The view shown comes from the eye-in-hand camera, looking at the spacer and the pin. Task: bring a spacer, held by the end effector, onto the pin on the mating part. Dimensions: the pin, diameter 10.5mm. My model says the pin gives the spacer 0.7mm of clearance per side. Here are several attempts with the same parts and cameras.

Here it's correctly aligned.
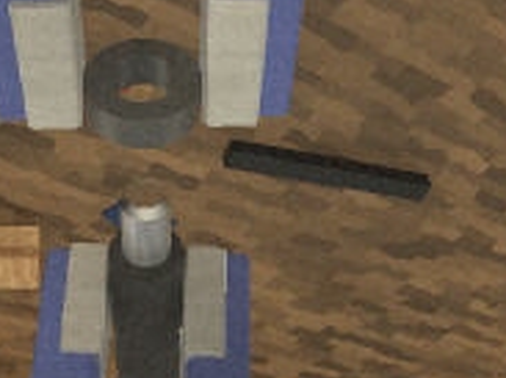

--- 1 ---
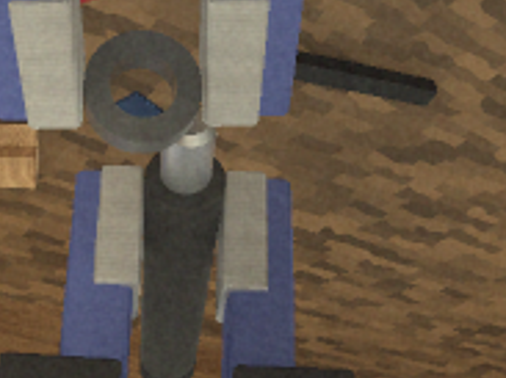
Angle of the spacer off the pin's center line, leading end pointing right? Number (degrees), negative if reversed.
-5
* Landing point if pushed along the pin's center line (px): (140, 120)
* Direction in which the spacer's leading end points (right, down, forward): [0.02, 0.19, 0.98]

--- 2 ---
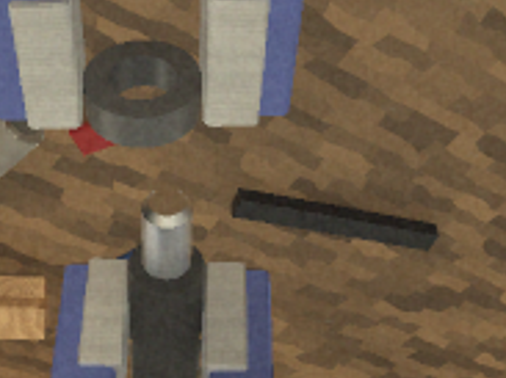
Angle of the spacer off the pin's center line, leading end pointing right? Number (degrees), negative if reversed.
1
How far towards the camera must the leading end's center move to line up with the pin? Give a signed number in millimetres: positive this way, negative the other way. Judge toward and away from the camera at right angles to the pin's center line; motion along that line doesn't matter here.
0.1
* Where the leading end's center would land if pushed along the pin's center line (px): (145, 202)
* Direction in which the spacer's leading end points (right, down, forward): [0.11, 0.64, 0.76]

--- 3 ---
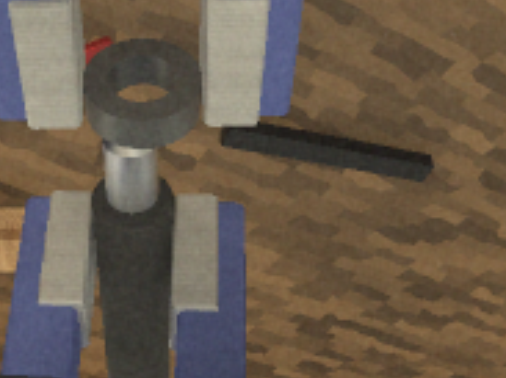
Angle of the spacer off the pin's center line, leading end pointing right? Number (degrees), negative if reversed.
0
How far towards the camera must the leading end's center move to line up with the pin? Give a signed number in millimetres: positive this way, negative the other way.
0.0
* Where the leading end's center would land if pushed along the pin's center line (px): (143, 130)
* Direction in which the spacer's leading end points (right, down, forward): [0.09, 0.60, 0.79]
